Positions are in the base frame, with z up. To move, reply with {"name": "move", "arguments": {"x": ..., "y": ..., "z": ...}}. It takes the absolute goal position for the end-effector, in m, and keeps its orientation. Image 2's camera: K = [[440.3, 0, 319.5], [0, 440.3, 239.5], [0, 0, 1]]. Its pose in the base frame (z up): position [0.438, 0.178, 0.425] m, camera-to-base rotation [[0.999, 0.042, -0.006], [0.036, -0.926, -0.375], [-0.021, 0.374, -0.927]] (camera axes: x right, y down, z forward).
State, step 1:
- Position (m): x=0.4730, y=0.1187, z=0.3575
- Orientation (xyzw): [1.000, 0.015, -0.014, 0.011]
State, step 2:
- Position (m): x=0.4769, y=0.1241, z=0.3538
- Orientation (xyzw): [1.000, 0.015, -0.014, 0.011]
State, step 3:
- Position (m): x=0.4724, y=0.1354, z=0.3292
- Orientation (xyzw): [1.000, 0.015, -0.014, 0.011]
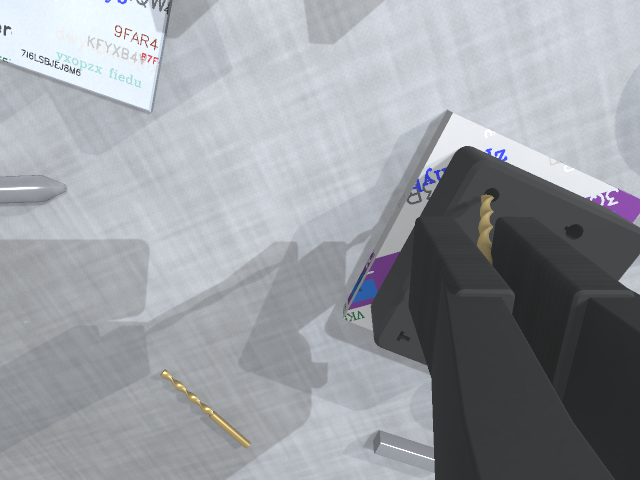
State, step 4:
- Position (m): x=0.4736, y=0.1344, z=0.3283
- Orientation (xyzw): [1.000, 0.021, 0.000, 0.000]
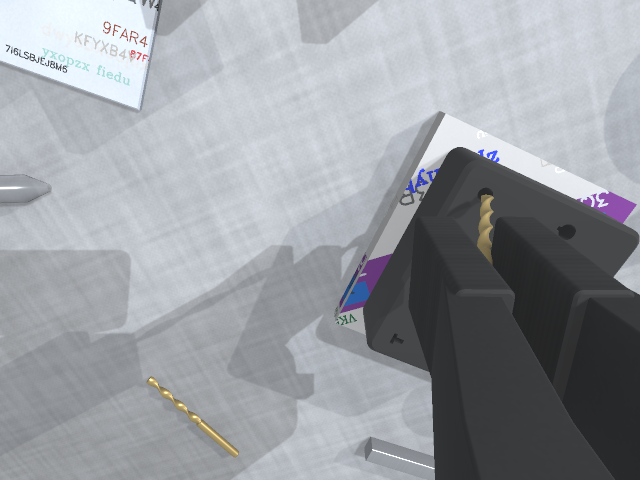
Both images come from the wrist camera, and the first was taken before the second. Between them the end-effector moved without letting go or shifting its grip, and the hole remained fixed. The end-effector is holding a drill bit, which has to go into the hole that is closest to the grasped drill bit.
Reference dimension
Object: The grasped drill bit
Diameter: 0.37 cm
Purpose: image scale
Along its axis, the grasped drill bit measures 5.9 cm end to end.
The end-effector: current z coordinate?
0.3283
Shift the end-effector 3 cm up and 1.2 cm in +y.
{"name": "move", "arguments": {"x": 0.4736, "y": 0.1464, "z": 0.3583}}
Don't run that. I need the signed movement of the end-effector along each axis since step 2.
x=-0.0033, y=0.0103, z=-0.0255
